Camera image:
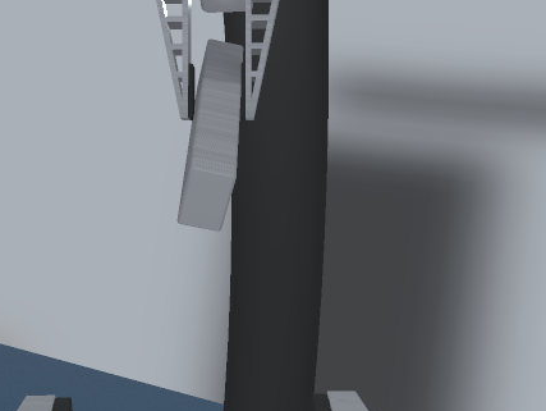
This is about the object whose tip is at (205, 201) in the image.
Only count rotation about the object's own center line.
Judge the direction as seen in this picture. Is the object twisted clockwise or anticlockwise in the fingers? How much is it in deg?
clockwise, 14°
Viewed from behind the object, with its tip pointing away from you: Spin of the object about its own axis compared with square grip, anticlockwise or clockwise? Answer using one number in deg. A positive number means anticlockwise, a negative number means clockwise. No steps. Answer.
14
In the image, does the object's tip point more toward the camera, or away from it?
toward
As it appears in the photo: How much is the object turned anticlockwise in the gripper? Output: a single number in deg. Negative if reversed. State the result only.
-14
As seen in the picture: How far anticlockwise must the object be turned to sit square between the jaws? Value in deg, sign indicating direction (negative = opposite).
14
